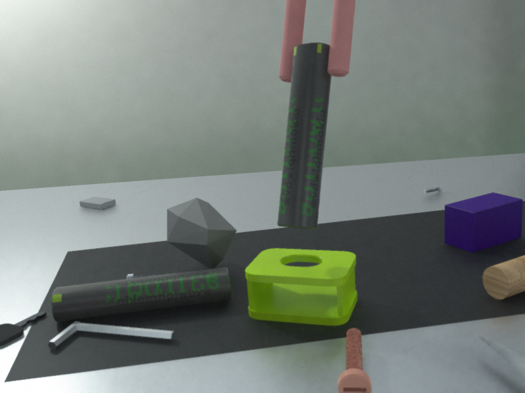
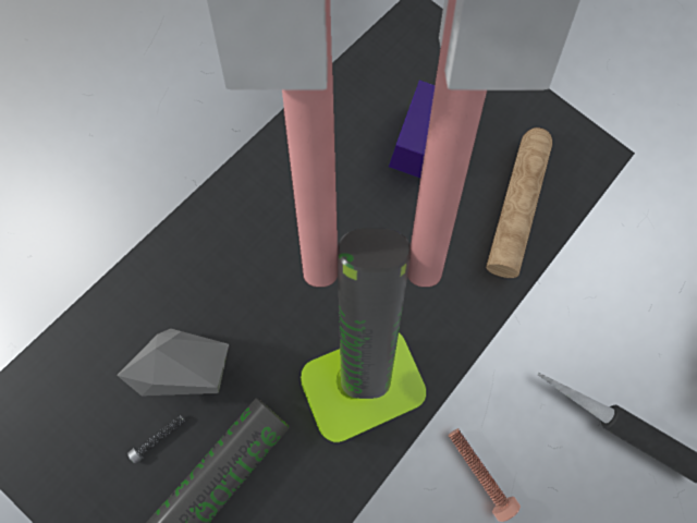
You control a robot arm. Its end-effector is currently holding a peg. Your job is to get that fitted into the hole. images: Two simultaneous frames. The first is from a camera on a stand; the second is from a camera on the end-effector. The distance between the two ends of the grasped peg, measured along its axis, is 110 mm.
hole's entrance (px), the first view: [301, 260]
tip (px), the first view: [296, 227]
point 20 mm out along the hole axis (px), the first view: [299, 229]
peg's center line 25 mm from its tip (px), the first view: [300, 186]
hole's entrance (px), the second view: [360, 378]
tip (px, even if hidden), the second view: [365, 381]
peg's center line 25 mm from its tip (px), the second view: [367, 359]
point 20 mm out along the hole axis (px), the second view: [364, 375]
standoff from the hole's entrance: 21.9 mm
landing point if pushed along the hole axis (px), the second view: [361, 384]
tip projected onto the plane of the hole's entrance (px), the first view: [298, 262]
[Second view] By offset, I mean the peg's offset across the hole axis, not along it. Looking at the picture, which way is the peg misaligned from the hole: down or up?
Down
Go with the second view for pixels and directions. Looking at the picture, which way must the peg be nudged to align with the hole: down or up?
Up
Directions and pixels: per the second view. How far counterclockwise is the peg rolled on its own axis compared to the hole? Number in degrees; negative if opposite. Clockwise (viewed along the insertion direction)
-24
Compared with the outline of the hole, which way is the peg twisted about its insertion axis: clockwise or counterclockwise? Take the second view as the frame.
It's twisted clockwise.
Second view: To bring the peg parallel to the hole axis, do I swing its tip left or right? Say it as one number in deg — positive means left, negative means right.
5
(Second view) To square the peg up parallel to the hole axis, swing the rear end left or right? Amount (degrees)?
5° right
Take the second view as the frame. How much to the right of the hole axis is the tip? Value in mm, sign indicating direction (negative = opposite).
0.4
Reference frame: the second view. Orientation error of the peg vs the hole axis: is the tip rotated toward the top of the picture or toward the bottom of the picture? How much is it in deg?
20° down
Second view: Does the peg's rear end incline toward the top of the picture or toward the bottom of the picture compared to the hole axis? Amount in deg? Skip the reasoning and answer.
20° up
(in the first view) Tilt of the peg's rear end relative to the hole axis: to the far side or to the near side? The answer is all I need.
far side
